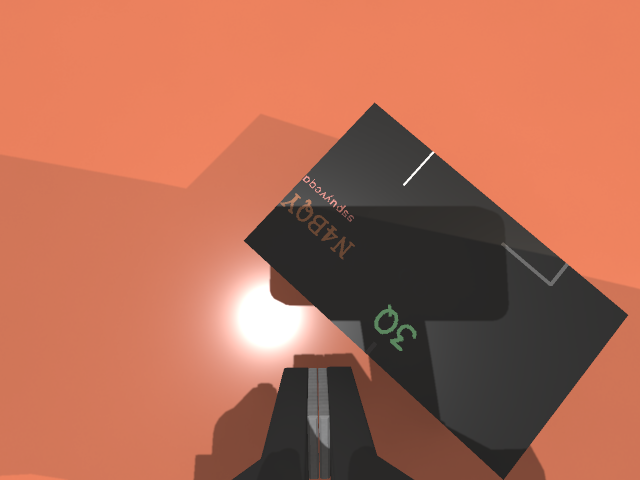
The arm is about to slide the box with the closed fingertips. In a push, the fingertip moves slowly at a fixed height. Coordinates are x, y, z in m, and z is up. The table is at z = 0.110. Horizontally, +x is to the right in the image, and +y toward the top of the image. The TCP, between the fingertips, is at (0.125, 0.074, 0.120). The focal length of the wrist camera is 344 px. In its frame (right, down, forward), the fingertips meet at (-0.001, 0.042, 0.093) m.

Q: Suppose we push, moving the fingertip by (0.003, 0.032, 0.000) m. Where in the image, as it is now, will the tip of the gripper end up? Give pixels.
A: (330, 277)

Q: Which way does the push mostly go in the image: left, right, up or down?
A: up

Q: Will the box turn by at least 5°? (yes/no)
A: yes
